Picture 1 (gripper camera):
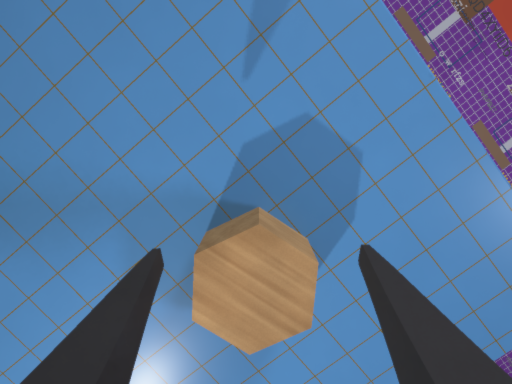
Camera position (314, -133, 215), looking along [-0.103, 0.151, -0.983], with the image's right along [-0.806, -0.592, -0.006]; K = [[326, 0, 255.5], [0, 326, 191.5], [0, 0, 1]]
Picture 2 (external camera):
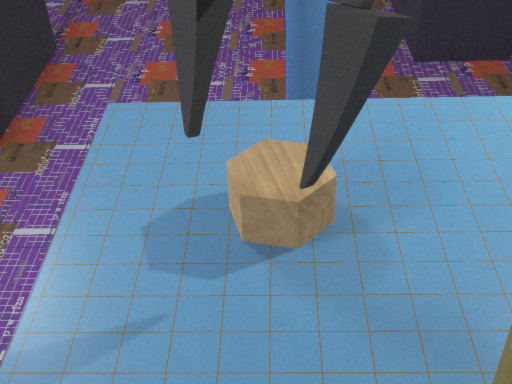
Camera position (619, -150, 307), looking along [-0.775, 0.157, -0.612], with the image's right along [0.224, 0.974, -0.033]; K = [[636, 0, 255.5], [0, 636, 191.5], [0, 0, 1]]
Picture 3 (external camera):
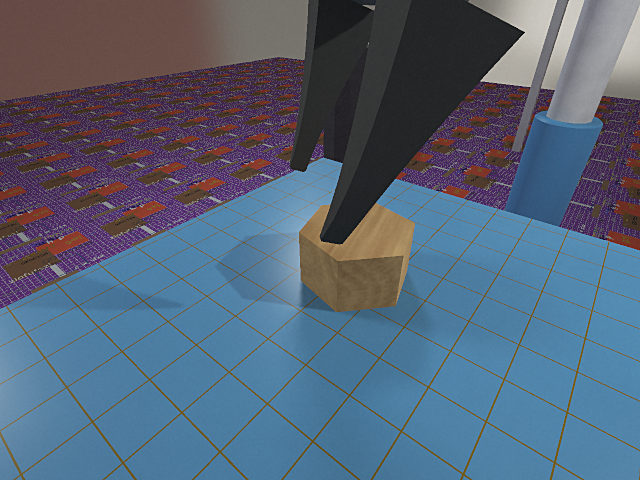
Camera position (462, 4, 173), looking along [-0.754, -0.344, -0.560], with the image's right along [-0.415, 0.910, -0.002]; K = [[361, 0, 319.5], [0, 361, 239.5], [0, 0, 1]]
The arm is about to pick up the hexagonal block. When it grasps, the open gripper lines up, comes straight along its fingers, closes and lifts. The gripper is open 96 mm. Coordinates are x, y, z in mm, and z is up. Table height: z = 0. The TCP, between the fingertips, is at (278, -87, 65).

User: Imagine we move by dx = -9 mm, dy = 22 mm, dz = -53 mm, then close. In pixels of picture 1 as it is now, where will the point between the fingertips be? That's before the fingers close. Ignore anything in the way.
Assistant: (251, 256)

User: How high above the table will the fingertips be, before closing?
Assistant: 12 mm

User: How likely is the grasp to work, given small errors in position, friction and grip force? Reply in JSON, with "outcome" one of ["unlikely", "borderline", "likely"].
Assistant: {"outcome": "likely"}

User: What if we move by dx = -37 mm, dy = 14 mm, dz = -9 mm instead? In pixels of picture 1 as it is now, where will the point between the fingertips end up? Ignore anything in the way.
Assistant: (301, 307)

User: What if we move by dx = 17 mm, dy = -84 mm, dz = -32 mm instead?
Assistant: (327, 95)
